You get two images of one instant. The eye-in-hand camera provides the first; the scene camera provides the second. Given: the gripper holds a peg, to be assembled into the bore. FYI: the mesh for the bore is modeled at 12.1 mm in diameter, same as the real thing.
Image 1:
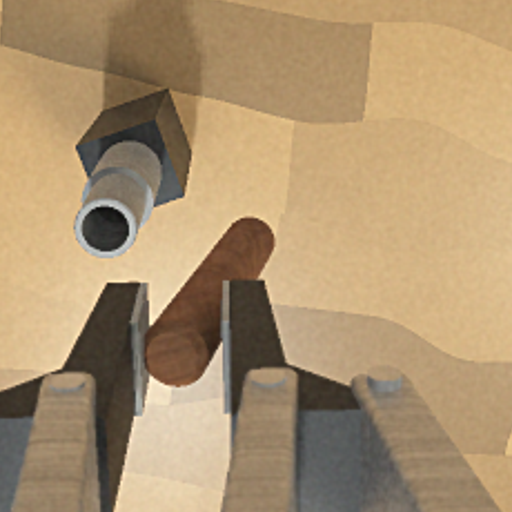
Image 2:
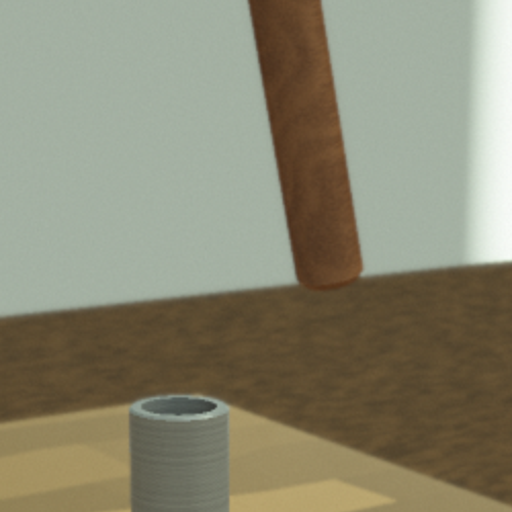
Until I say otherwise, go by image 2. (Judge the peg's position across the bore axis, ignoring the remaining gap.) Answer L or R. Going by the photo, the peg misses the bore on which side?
R
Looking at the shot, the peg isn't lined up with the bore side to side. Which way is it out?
Right
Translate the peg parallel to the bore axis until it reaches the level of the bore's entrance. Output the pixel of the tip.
[330, 370]
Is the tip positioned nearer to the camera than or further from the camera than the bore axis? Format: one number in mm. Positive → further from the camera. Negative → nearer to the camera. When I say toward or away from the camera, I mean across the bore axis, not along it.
26.6
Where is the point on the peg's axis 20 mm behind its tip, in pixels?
[312, 168]
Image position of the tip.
[331, 282]
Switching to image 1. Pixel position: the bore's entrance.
[105, 229]
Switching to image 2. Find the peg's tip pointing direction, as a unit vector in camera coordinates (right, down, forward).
[0.16, 0.90, 0.41]
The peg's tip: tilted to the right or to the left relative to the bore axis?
right
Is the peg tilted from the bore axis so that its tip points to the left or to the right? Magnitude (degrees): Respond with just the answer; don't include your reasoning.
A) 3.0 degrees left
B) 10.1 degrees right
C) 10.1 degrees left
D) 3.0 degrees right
B
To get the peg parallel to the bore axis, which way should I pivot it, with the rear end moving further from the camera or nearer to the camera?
further
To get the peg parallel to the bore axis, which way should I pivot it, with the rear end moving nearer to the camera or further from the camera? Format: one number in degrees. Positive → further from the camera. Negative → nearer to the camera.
7.3
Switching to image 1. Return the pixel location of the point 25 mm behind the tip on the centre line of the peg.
[229, 272]
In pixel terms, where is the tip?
[251, 239]
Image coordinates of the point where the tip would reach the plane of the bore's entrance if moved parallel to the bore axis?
[250, 219]
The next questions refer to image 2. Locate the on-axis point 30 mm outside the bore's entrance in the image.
[176, 217]
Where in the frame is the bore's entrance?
[179, 406]
